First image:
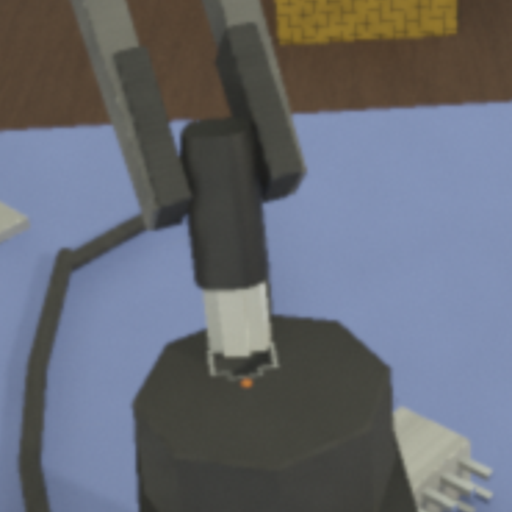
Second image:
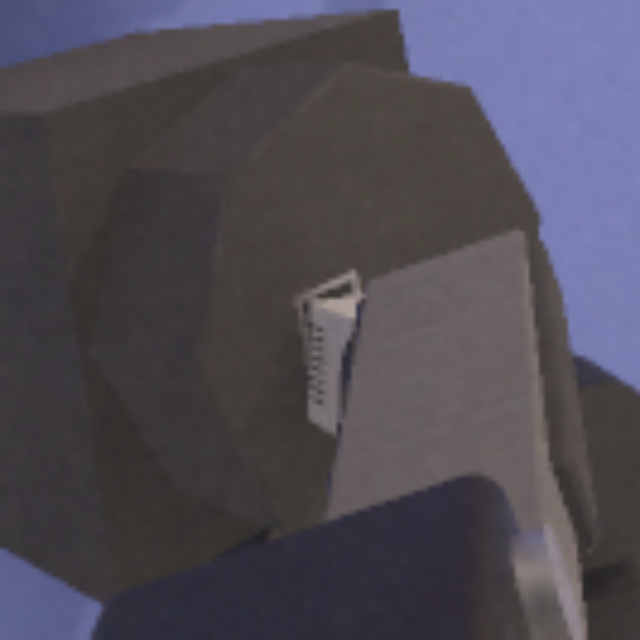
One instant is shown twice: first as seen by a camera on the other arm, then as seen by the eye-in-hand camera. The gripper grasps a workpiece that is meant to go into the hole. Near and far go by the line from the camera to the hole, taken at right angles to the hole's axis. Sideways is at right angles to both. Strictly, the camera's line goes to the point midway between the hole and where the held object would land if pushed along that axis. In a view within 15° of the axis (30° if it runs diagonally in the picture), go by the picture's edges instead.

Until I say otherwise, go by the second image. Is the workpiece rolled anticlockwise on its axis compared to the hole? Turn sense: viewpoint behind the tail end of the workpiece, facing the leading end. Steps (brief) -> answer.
Across its leading end, its midline runs from [335, 413] to [336, 297]
Matched to the hole, that would run from [345, 410] to [326, 300]
So it's rolled about 12° clockwise
Final answer: no

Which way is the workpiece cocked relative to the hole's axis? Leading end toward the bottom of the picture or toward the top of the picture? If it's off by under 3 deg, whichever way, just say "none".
up

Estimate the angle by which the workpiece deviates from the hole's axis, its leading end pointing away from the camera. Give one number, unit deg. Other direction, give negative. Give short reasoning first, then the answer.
If it were straight, the workpiece would be seen about 37° from end-on
It's seen about 29° from end-on
Its tail end leans 37 - 29 = 8° nearer to the camera, so its leading end points further from the camera
Final answer: 8

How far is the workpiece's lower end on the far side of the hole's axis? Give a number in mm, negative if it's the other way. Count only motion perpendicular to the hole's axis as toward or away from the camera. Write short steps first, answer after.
The second image: leading end at [336, 355], hole at [337, 346]
The first image: leading end at [240, 345], hole at [242, 358]
Let g be the gap along the axis, d the offset away from the second image's camera, and s the offset downward in the second image
s ≈ 0.9 mm
In the second image it looks 0.1 mm out along the axis: 0.61 g + 0.79 d = 0.1
In the first image it looks 2.7 mm out along the axis: 0.81 g - 0.52 d + 0.27 s = 2.7
Solving: g = 2.1 mm, d = -1.5 mm
Final answer: -1.5

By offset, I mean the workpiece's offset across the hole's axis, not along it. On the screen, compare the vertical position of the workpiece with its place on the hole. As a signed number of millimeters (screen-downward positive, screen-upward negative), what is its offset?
+0.9 mm

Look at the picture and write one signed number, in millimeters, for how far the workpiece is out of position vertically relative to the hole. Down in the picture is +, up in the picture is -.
+0.9 mm
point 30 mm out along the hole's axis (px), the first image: [229, 232]
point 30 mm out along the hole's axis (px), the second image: [525, 385]
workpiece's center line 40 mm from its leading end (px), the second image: [546, 454]
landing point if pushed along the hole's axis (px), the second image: [324, 352]
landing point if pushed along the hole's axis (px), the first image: [241, 353]
